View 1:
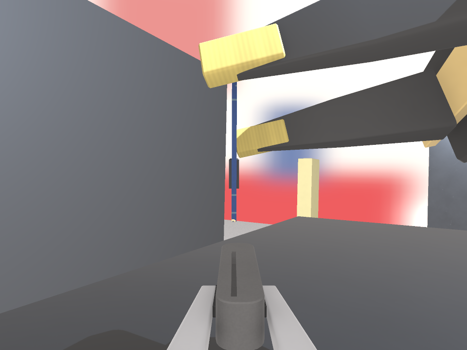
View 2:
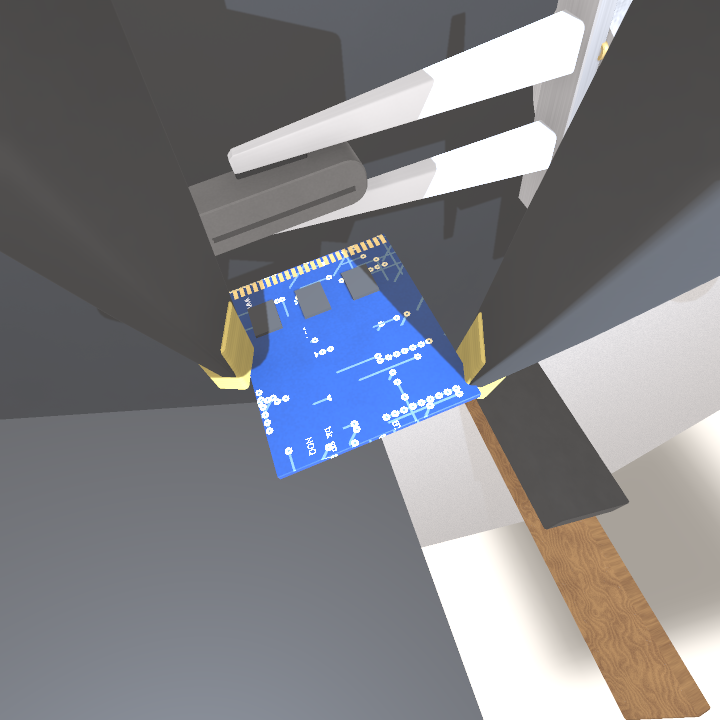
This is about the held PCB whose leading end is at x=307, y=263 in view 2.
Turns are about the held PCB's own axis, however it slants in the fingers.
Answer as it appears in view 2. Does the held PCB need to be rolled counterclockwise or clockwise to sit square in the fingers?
clockwise

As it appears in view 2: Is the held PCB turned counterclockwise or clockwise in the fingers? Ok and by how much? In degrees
counterclockwise, 11°

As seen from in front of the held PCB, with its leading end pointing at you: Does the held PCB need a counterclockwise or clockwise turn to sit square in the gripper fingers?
counterclockwise

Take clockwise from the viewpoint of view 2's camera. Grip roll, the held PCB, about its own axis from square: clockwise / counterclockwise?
counterclockwise
